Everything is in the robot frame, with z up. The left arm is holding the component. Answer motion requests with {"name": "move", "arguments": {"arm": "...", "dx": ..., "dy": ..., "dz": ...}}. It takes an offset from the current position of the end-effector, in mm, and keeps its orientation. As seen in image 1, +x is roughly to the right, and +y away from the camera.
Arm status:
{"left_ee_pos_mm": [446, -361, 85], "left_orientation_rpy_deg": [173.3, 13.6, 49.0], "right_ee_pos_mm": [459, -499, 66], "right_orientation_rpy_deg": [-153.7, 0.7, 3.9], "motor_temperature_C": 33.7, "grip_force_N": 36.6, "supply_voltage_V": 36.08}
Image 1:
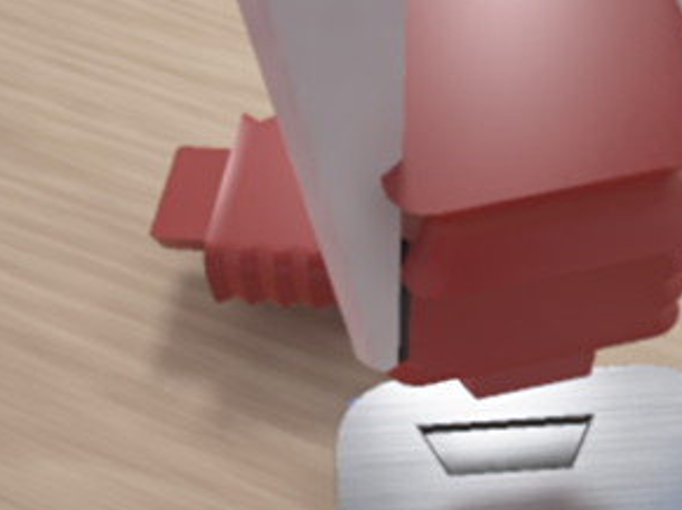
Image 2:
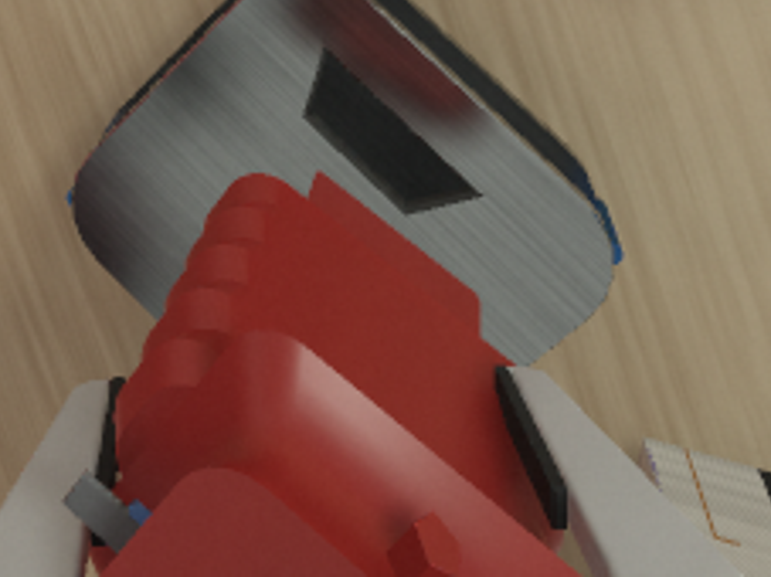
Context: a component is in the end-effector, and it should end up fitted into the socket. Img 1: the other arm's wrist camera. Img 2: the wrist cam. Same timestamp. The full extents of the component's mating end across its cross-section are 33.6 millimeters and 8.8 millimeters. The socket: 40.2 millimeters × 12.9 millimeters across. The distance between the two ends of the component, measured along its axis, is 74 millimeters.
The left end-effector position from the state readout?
[446, -361, 85]
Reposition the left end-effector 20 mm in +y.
{"name": "move", "arguments": {"arm": "left", "dx": 0, "dy": 20, "dz": 0}}
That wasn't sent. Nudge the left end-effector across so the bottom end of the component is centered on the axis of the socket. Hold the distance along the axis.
{"name": "move", "arguments": {"arm": "left", "dx": -3, "dy": 0, "dz": 0}}
